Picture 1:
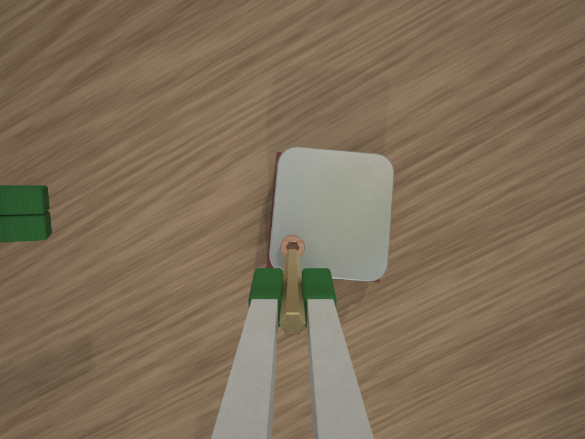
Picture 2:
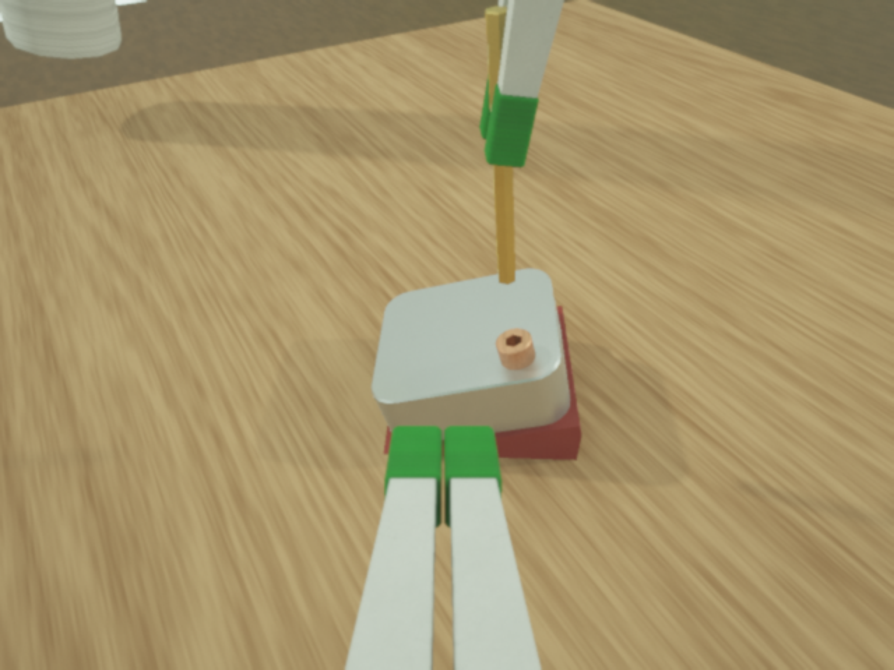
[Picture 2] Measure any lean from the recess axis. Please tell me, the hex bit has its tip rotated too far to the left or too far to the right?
Too far to the left.
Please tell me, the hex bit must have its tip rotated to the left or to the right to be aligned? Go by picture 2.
To the right.
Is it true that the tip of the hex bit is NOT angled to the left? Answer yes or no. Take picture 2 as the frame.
no
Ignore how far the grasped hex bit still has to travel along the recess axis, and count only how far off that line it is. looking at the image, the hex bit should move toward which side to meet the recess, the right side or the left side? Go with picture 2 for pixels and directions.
the left side
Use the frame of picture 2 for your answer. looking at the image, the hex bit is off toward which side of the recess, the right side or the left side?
the right side
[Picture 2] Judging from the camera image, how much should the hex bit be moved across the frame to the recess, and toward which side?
3 mm toward the left
